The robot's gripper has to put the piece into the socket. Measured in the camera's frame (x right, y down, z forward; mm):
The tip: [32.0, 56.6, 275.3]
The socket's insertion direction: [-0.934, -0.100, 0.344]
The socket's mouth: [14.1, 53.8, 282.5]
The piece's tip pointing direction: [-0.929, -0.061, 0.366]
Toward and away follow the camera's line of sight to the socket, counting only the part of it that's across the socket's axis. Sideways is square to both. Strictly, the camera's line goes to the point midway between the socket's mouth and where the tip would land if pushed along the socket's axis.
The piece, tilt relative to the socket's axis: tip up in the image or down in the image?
Down
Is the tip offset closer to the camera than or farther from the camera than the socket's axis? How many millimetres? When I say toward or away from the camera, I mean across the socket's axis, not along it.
0.3 mm closer
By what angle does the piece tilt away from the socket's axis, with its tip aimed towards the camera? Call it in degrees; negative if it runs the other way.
-2
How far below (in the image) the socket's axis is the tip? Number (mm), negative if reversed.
1.0
